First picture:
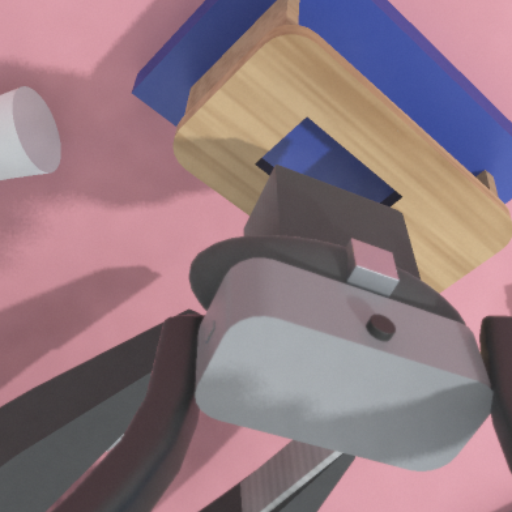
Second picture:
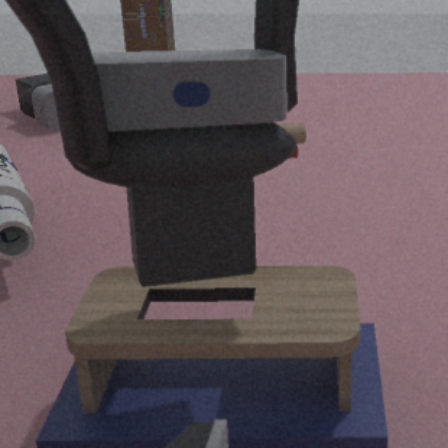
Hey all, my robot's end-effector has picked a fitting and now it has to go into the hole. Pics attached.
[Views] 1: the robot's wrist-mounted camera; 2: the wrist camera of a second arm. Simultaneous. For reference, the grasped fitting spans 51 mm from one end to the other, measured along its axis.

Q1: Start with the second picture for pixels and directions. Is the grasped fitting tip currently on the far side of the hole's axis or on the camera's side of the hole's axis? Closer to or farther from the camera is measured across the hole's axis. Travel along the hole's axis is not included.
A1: Camera's side

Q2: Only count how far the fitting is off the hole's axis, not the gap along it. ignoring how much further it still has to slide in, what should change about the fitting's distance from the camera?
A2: make it farther

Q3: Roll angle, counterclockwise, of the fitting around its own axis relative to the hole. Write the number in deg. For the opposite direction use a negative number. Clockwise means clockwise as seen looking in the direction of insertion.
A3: 18

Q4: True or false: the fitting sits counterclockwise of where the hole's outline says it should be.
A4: True.

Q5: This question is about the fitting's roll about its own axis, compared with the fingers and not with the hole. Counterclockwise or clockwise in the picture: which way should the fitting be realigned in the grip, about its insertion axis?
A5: counterclockwise

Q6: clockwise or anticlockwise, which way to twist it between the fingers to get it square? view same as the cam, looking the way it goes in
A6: anticlockwise

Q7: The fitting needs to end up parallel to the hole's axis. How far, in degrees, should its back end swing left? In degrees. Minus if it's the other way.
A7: 1

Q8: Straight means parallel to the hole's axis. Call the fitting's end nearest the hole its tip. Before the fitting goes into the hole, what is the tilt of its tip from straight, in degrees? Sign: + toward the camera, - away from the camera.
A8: +6°

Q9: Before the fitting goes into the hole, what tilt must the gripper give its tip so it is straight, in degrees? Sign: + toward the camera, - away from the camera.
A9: -6°

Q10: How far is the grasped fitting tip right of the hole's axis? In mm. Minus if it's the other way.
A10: -0.4

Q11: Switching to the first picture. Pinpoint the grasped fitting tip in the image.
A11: [323, 216]

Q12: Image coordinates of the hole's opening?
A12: [330, 180]

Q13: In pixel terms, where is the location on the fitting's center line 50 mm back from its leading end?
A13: [348, 396]

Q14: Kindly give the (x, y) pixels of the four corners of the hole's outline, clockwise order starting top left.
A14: [254, 164], [306, 116], [403, 196], [350, 238]

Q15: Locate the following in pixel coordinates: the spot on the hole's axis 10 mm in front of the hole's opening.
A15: [330, 210]

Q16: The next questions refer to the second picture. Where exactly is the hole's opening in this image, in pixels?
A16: [198, 303]

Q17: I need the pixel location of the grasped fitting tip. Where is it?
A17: [194, 269]

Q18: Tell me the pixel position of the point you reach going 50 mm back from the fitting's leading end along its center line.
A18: [182, 59]

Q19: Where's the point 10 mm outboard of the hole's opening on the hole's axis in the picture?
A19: [195, 267]

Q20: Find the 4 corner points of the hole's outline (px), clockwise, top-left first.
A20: [149, 288], [255, 287], [251, 318], [136, 319]

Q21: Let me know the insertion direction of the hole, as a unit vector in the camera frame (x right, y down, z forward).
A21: [-0.01, 0.90, 0.44]

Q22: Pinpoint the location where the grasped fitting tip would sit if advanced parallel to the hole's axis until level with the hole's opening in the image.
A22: [197, 306]

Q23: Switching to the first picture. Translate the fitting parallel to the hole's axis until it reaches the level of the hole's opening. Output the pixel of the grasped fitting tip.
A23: [323, 186]

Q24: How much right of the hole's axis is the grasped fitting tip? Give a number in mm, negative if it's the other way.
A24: -1.4

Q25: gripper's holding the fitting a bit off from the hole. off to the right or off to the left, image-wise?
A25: to the left

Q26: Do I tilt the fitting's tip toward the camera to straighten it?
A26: Yes.

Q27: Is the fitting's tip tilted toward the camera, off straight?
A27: No.
